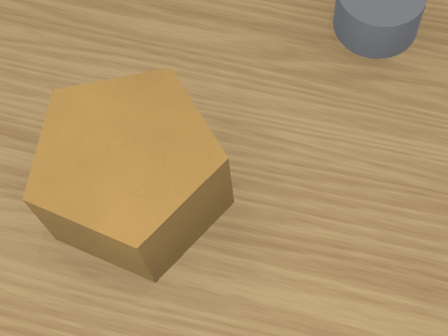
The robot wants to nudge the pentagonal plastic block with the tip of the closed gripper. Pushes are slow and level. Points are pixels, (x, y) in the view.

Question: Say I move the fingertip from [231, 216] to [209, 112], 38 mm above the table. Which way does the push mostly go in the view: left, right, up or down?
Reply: up

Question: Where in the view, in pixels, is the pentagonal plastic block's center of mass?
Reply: [133, 173]

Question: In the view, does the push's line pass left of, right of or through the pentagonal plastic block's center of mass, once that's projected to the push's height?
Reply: Right of it

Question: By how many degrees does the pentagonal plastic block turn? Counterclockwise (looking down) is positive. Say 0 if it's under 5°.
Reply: 36
